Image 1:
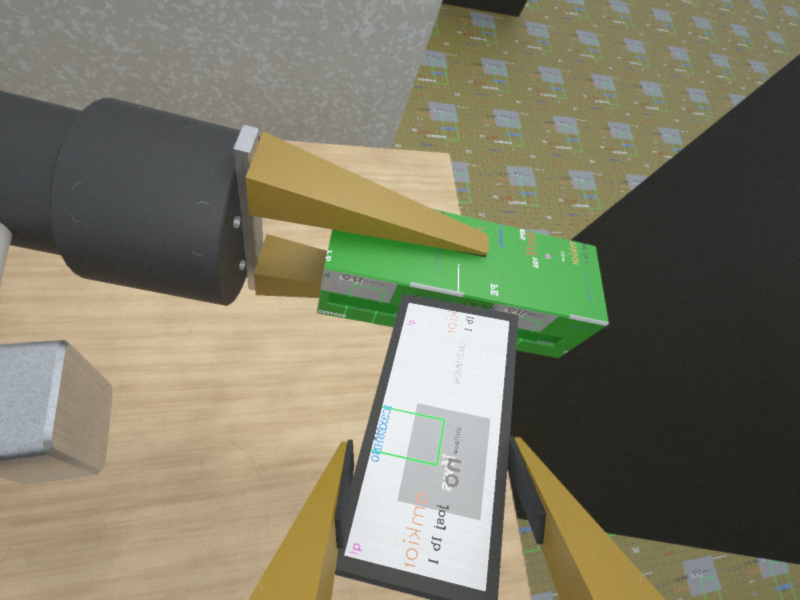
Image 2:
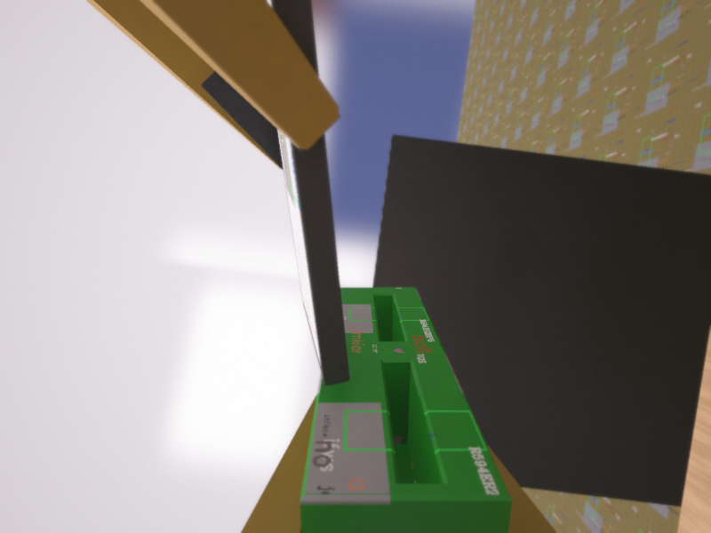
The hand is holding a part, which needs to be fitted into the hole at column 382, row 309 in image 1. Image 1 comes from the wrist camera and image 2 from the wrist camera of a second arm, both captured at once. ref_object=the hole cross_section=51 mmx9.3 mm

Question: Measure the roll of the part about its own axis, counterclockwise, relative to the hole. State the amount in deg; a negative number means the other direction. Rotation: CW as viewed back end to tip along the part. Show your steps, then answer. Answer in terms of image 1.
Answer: Across its tip, its midline runs from [405, 297] to [514, 317]
Matched to the hole, that would run from [406, 290] to [509, 324]
So it's rolled about 14° counterclockwise
Final answer: +14
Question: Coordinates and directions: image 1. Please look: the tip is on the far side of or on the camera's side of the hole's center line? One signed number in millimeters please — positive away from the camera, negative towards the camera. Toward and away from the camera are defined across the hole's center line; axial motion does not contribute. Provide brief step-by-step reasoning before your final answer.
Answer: Image 1: tip at [458, 307], hole at [382, 309]
Image 2: tip at [323, 338], hole at [406, 406]
Let g be the gap along the axis, d the offset away from image 1's camera, and s the offset to the right in image 1
s ≈ 34.0 mm
In image 1 it looks -4.4 mm out along the axis: 0.88 g + 0.48 d - 0.04 s = -4.4
In image 2 it looks -28.8 mm across the axis (right is positive): 0.93 d - 0.38 s = -28.8
Solving: g = 5.9 mm, d = -17.1 mm
Final answer: -17.1
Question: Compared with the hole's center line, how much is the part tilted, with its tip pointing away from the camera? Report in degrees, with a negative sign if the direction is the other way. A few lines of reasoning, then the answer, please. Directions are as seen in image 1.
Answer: If it were straight, the part would be seen about 60° from end-on
It's seen about 54° from end-on
Its back end leans 60 - 54 = 6° towards the camera, so its tip points away from the camera
Final answer: +6
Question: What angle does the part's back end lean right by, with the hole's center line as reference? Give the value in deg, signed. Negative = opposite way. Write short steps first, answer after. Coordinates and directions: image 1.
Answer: Tip at [458, 307]
50 mm back along its center line: [440, 417]
If it were straight, that would be at [456, 425]
The difference has a component of 17.9 px left
At about 2.74 px/mm, that's 17.9 / 2.74 = 6.5 mm
Its back end leans asin(6.5 / 50) = 7° that way, so its tip points right
Final answer: -7
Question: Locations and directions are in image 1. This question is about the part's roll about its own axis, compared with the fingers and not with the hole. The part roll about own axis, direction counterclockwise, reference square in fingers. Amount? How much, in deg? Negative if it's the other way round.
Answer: -1
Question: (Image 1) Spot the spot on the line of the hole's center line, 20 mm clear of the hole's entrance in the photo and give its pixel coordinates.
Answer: [377, 348]
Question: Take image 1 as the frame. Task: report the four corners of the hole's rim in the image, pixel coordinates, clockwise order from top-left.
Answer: [329, 293], [437, 314], [431, 323], [327, 303]
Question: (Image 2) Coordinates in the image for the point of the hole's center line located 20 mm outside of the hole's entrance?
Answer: [409, 339]
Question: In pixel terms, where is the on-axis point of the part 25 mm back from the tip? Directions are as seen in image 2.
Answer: [314, 272]
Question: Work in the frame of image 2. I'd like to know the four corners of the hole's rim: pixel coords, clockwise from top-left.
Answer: [383, 359], [410, 359], [443, 480], [399, 480]
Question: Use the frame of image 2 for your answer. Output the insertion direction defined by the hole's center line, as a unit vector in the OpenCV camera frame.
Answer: [0.00, 0.96, 0.27]
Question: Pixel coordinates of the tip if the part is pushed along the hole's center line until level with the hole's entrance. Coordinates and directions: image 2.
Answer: [323, 354]
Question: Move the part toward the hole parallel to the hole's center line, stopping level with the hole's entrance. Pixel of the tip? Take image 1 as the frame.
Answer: [459, 295]
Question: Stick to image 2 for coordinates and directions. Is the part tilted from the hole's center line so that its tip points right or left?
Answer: right
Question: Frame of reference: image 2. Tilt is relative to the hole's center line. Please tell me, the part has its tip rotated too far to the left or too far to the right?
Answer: Too far to the right.
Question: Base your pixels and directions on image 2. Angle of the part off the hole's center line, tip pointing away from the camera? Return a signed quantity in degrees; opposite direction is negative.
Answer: +9
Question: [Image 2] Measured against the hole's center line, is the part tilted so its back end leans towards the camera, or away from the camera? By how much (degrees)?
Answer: 9 degrees towards
